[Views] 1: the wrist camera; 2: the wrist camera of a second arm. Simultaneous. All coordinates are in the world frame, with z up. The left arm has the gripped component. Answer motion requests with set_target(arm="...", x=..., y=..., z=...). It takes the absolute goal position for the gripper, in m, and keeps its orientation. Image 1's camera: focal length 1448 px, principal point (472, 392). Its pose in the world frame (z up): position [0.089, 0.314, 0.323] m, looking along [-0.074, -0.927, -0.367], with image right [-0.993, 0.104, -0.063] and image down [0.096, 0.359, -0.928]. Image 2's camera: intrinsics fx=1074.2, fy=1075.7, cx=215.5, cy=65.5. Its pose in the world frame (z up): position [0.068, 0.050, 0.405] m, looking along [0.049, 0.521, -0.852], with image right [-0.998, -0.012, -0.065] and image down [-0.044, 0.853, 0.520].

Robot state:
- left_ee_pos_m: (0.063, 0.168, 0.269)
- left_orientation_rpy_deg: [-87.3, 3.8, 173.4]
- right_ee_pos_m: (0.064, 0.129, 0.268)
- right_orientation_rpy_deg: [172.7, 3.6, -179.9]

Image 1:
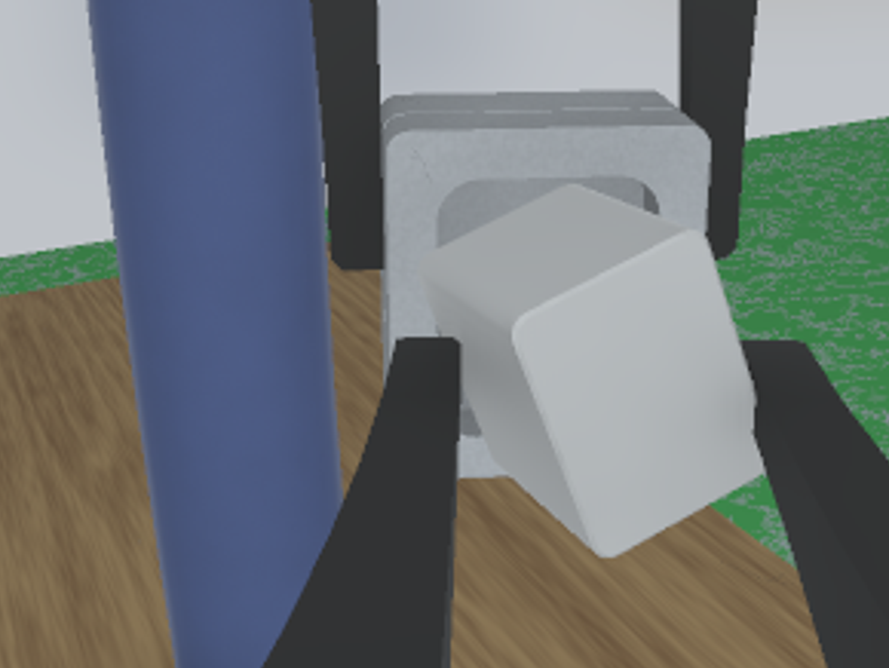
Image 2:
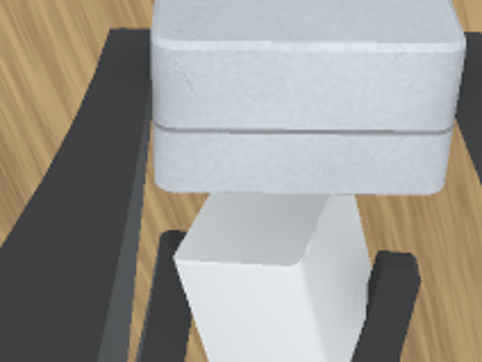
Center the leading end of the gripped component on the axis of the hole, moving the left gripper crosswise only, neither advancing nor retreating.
set_target(arm="left", x=0.059, y=0.168, z=0.264)

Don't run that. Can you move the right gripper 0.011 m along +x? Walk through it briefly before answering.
Now at (0.064, 0.129, 0.268)
Move by (0.011, 0.000, 0.000)
x: 0.064 + 0.011 = 0.075
y: 0.129 + 0.000 = 0.129
z: 0.268 + 0.000 = 0.268
=> set_target(arm="right", x=0.075, y=0.129, z=0.268)
